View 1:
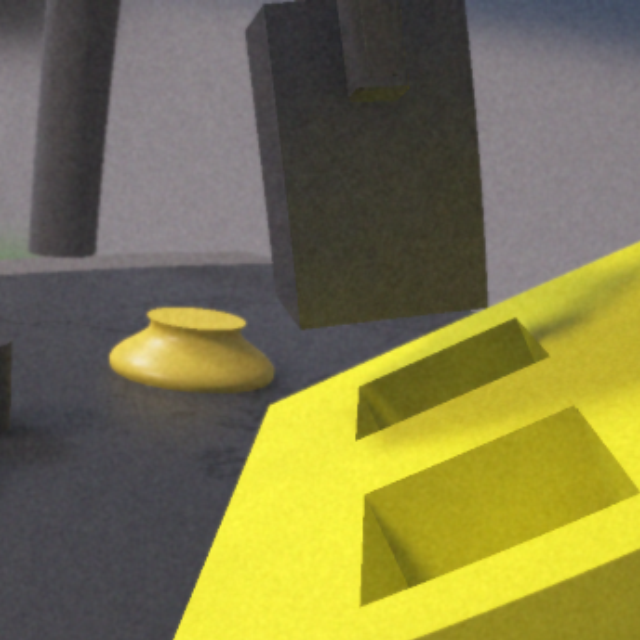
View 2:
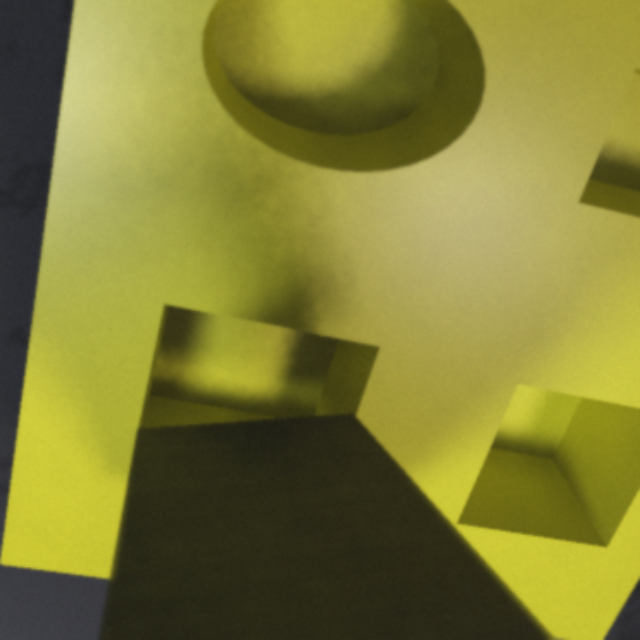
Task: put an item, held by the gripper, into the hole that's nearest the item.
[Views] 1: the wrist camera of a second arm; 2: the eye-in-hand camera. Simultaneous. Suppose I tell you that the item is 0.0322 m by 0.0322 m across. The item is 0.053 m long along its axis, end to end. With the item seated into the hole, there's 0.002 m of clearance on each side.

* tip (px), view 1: (374, 300)
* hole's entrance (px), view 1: (444, 372)
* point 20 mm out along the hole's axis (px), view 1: (399, 276)
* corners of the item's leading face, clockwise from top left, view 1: (275, 295), (432, 277), (488, 308), (300, 330)
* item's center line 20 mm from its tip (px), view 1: (364, 191)
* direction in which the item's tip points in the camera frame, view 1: [0.12, 0.92, 0.38]
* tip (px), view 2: (249, 528)
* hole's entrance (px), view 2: (249, 415)
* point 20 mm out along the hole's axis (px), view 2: (248, 505)
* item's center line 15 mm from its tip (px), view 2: (263, 586)
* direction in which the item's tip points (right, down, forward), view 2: [-0.19, -0.02, 0.98]
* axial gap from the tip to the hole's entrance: 18.2 mm
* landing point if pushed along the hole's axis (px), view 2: (251, 445)
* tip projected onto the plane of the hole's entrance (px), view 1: (415, 387)
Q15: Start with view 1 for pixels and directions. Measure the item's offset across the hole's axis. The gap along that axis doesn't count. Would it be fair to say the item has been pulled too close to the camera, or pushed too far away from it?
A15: pulled
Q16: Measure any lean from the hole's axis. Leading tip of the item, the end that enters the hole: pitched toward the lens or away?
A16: Away
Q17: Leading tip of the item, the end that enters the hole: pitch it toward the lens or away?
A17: Toward the lens
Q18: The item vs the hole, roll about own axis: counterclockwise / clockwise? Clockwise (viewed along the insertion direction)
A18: counterclockwise
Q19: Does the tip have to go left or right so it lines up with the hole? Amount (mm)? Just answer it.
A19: 6.1 mm right
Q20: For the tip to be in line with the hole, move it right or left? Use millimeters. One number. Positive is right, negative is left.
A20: 6.1
